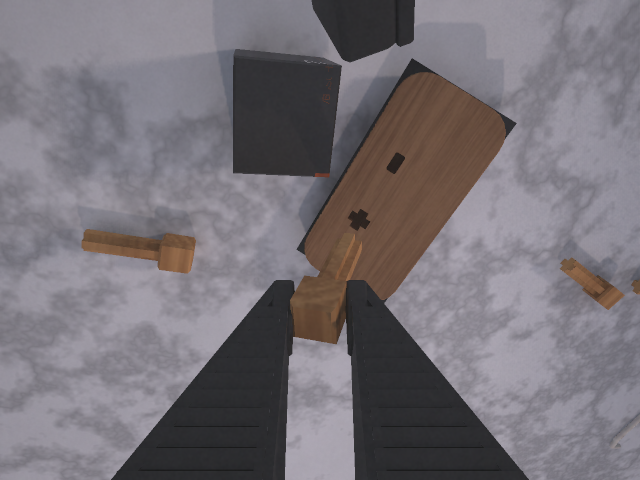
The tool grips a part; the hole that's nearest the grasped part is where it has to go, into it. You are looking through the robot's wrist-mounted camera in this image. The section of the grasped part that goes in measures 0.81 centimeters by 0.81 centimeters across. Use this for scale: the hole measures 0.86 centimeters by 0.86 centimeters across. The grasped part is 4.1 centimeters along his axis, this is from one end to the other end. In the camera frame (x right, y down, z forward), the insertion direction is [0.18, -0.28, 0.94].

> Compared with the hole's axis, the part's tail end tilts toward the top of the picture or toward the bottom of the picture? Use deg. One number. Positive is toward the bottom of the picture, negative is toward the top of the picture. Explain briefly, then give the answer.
Tip at (349,244)
30 mm back along its center line: (324,297)
If it were straight, that would be at (336,278)
The difference has a component of 21.7 px toward the bottom of the picture
At about 3.57 px/mm, that's 21.7 / 3.57 = 6.1 mm
Its tail end leans asin(6.1 / 30) = 12° that way, so its tip points toward the top of the picture
=> +12
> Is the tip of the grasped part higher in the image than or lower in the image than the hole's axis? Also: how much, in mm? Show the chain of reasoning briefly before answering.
Tip at (349,244), hole at (358,219)
Gap along the axis ≈ 33.3 mm
Pushed straight in, it lands at (358,219)
Its miss has a component of 0.1 px toward the top of the picture
Scale that way ≈ 2.42 px/mm
Offset = 0.1 / 2.42 = 0.0 mm
=> 0.0 mm
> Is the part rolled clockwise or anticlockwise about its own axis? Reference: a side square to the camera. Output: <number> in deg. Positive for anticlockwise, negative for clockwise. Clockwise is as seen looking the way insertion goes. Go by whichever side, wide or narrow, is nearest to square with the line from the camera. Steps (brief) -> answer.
Across its tip, its midline runs from (337,242) to (361,245)
Square to the camera, that would run from (338,238) to (361,249)
So it's rolled about 21° anticlockwise
=> +21
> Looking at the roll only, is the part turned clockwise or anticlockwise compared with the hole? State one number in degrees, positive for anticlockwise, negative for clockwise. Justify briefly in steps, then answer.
Across its tip, its midline runs from (337,242) to (361,245)
Matched to the hole, that would run from (339,237) to (360,250)
So it's rolled about 30° anticlockwise
=> +30
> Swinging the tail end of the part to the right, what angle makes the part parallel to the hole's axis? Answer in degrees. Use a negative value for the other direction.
+6
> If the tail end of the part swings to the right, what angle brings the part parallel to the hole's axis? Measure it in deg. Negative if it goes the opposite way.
+6
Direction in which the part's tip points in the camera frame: [0.28, -0.46, 0.84]
